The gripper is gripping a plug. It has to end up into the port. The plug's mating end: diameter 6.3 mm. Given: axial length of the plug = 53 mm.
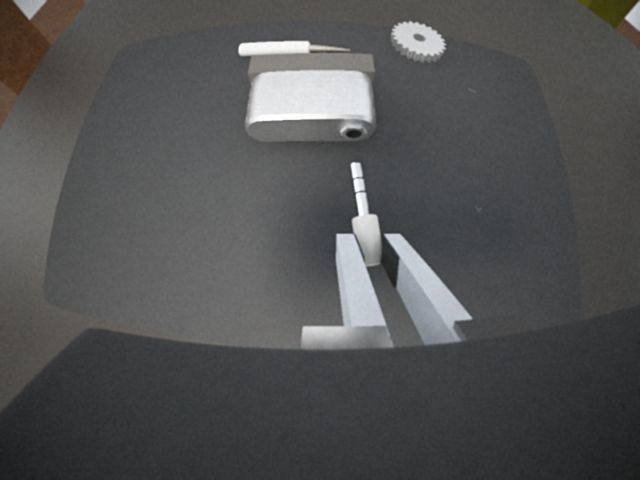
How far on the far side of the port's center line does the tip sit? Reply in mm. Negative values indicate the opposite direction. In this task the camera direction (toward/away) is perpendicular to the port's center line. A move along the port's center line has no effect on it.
0.9

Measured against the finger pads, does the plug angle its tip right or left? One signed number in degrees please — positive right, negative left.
-6.9

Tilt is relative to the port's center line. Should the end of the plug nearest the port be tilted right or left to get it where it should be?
right

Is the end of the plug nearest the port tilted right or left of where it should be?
left
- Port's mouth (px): (353, 134)
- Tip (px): (355, 163)
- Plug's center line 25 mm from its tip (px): (363, 208)
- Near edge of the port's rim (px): (353, 130)
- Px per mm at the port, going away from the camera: 1.0
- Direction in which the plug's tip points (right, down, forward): [-0.12, -0.97, 0.21]
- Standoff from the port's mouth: 18.1 mm
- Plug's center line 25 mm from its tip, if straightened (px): (356, 209)
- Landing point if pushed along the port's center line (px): (353, 134)
